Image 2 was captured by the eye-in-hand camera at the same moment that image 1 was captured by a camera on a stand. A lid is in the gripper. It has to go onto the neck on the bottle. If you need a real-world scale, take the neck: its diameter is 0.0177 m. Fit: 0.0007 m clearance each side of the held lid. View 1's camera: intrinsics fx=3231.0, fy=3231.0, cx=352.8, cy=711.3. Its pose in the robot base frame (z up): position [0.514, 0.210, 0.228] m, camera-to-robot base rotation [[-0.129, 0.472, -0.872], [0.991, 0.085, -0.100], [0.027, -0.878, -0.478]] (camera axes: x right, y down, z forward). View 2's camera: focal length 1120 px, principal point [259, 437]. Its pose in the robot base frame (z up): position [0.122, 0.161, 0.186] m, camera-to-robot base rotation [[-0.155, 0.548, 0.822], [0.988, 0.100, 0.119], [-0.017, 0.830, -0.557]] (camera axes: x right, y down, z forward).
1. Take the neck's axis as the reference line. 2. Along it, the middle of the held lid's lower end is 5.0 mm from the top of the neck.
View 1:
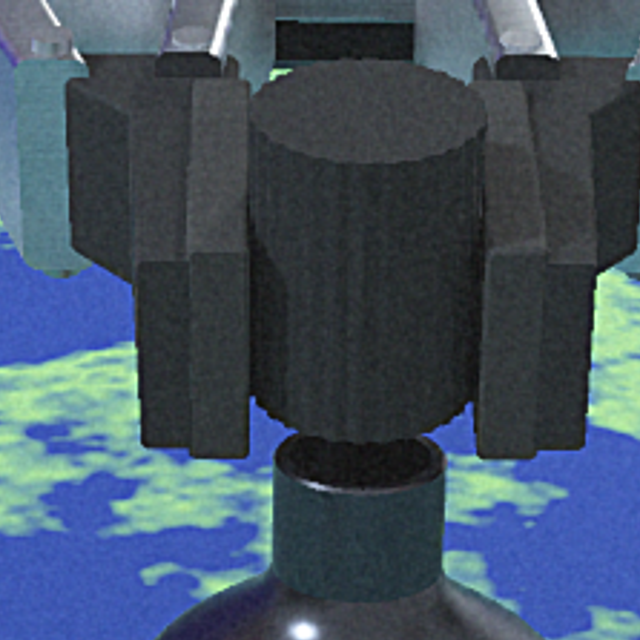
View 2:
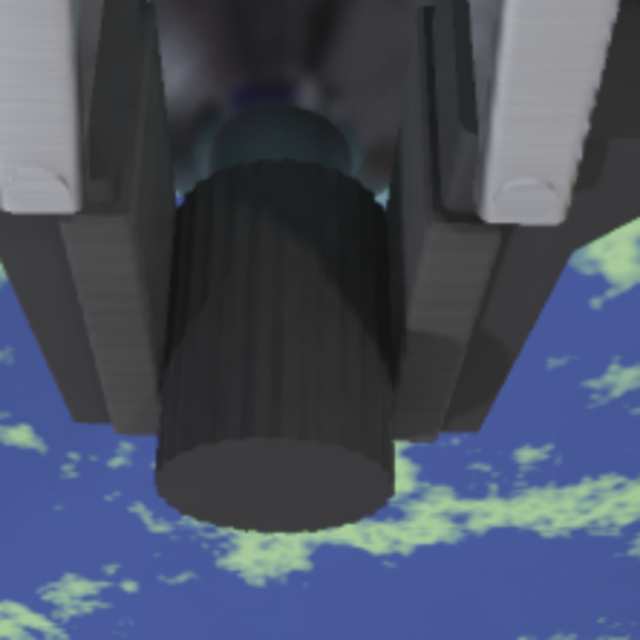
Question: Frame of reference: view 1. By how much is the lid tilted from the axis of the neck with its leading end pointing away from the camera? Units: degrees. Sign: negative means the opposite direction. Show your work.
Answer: If it were straight, the lid would be seen about 67° from end-on
It's seen about 60° from end-on
Its rear end leans 67 - 60 = 7° closer to the camera, so its leading end points farther from the camera
So: 7

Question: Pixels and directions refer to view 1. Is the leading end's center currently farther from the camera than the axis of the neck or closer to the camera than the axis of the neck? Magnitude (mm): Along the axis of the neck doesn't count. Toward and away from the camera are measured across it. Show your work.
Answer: View 1: leading end at [361, 384], neck at [360, 454]
View 2: leading end at [280, 229], neck at [278, 238]
Let g be the gap along the axis, d the offset away from view 1's camera, and s the offset to the right in view 1
s ≈ -0.1 mm
In view 1 it looks 7.2 mm out along the axis: 0.91 g + 0.41 d = 7.2
In view 2 it looks -0.9 mm out along the axis: 0.72 g - 0.69 d + 0.03 s = -0.9
Solving: g = 5.0 mm, d = 6.5 mm
So: farther, 6.5 mm

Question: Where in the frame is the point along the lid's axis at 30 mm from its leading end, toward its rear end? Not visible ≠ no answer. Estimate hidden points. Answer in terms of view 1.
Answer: [367, 116]

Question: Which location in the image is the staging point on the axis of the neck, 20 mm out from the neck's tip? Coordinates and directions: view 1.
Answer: [366, 269]

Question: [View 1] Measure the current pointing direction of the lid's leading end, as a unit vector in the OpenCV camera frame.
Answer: [-0.02, 0.81, 0.59]

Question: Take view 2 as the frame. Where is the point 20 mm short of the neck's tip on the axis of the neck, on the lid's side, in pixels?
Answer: [277, 376]

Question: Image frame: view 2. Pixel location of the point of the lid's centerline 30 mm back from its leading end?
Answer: [274, 483]

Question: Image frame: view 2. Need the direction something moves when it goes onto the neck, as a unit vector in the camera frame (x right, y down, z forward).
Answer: [0.02, -0.83, 0.56]

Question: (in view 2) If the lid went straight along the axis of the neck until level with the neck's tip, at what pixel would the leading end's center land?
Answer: [281, 196]

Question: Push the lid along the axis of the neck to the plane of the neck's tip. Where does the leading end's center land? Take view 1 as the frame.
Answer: [360, 429]

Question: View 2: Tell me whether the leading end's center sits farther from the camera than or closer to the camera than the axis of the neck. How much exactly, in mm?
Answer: closer, 6.5 mm

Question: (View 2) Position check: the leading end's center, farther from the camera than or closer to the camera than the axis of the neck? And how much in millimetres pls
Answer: closer, 6.5 mm
